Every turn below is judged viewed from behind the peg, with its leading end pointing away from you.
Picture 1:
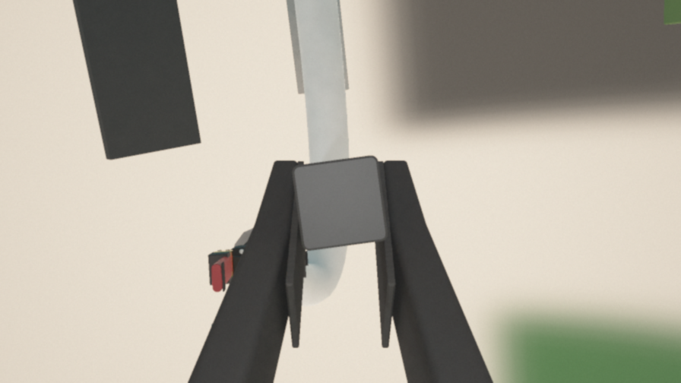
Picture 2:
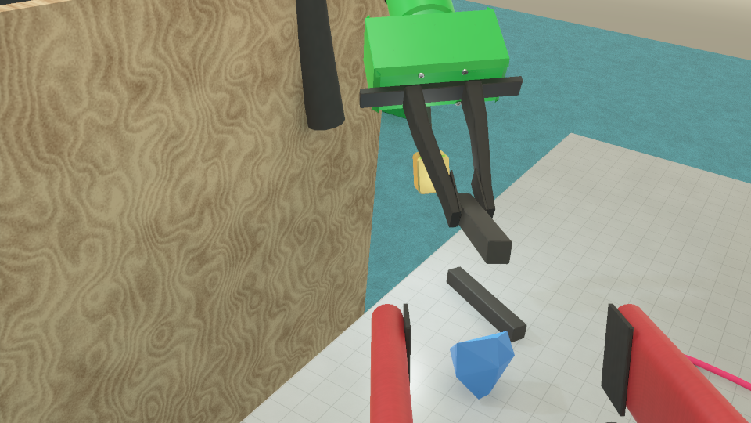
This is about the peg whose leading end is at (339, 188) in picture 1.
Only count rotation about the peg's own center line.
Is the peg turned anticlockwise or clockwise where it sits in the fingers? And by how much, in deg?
8° anticlockwise
